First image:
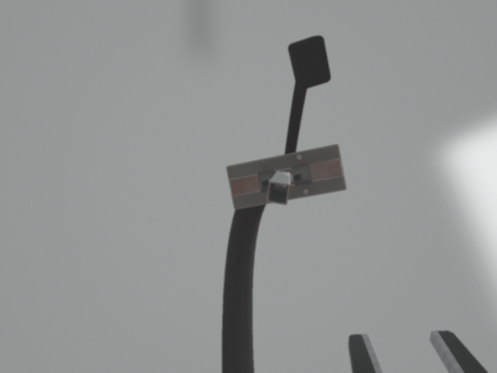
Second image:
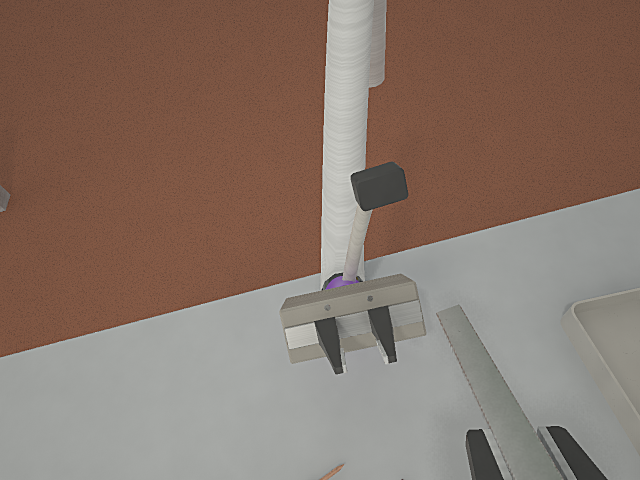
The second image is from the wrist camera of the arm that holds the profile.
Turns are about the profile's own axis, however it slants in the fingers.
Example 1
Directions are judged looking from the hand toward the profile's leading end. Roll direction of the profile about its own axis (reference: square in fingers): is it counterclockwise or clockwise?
Counterclockwise
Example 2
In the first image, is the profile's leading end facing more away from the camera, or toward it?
Toward
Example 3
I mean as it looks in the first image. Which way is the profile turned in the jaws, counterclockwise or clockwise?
Clockwise
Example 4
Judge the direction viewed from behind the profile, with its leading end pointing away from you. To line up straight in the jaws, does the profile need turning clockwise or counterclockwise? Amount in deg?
Clockwise, 19°
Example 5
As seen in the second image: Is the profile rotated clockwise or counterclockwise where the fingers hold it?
Counterclockwise
